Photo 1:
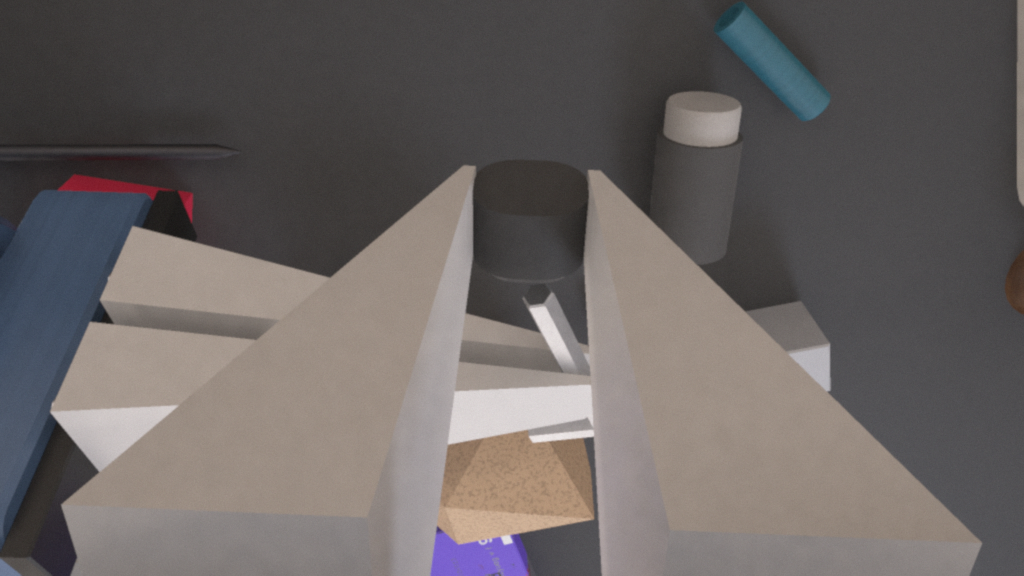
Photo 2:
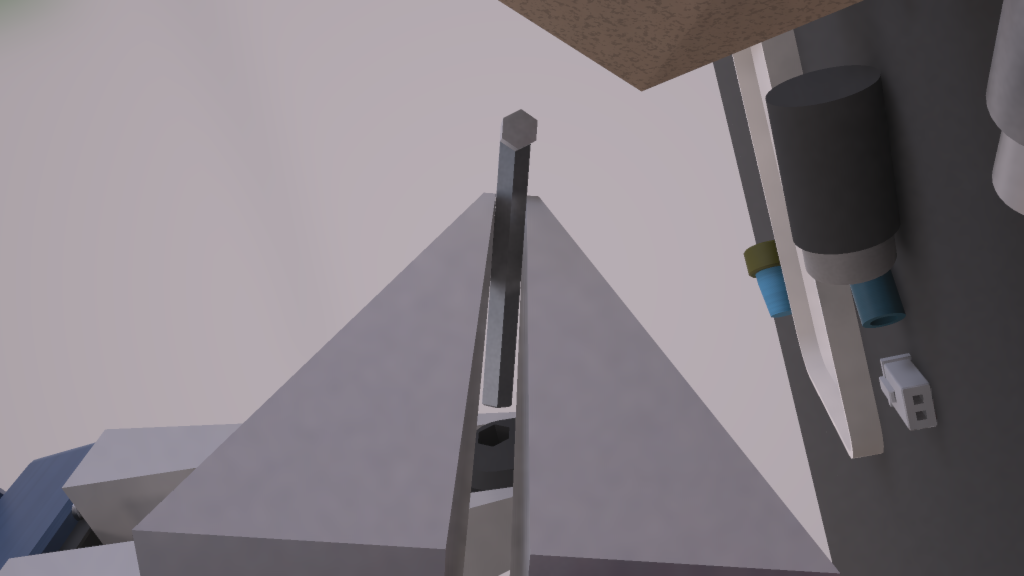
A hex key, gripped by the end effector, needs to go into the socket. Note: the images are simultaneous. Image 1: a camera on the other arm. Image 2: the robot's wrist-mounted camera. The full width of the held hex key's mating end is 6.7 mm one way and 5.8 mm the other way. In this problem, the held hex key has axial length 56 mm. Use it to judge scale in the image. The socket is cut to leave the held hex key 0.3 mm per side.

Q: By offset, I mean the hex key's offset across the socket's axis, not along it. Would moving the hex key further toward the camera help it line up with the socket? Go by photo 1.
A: Yes
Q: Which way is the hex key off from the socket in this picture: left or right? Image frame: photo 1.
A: left
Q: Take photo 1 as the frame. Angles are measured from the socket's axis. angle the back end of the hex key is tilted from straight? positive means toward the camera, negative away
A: -16°
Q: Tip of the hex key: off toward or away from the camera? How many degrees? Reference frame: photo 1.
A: Toward, 16°
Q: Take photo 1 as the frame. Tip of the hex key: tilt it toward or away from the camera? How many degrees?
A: Away, 16°
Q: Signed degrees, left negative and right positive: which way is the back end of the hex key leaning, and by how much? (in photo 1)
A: +19°
